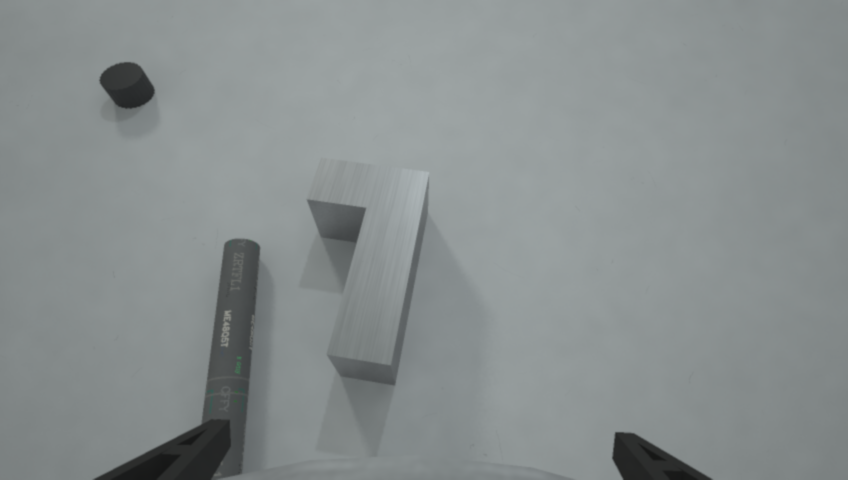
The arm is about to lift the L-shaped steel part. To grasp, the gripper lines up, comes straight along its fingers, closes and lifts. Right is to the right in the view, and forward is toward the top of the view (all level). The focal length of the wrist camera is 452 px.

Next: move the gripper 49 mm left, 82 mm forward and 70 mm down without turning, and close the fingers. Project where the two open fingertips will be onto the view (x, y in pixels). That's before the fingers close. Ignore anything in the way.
(217, 251) and (402, 257)

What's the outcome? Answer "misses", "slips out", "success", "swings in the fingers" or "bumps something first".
bumps something first
